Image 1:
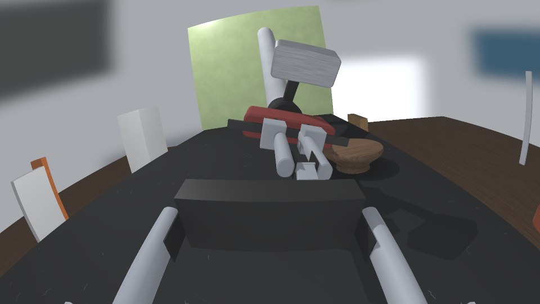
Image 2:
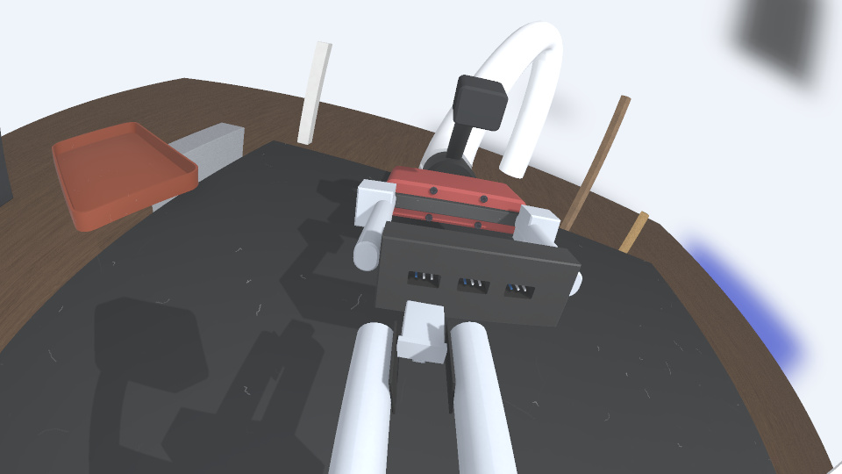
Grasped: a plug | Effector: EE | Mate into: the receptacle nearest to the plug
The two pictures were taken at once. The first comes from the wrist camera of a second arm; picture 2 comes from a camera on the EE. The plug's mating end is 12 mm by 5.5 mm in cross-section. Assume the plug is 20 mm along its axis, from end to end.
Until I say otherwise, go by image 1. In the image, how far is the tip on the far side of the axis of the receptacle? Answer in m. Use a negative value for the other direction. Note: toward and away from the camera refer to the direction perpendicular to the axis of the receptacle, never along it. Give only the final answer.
0.000

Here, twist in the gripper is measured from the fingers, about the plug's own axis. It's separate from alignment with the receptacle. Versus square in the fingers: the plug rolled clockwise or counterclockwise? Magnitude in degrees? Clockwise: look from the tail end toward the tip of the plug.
11° clockwise

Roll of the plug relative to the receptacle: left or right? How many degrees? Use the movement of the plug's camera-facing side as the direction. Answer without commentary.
1° left
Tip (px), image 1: (308, 183)
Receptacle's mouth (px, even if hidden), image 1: (314, 204)
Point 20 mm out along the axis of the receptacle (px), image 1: (308, 182)
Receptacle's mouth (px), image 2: (423, 279)
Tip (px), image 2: (424, 309)
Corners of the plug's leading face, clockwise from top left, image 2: (407, 299), (444, 306), (440, 319), (404, 313)
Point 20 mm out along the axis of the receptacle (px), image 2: (423, 311)
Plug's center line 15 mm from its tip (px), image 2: (422, 339)
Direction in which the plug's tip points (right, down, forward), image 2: [0.05, -0.38, 0.92]
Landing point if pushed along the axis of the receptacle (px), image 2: (424, 279)
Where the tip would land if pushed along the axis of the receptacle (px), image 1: (314, 204)

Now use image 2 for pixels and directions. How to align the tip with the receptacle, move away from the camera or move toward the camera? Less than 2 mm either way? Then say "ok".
ok
